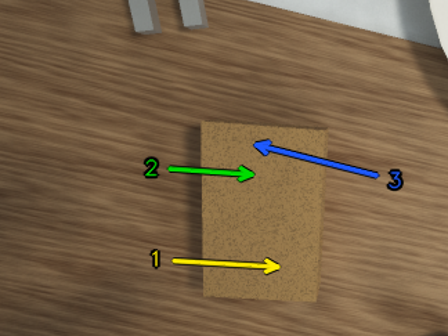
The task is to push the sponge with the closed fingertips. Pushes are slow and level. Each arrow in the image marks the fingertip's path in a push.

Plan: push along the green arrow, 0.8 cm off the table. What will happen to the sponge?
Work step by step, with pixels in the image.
The push goes from (170, 168) to (251, 174).
In the image, it goes mostly right.
The center of mass is at (267, 210).
The push's line passes above the center of mass.
Pushing right, above the center of mass, turns it clockwise.
Answer: It slides, and turns clockwise by about 20° (seen from above).
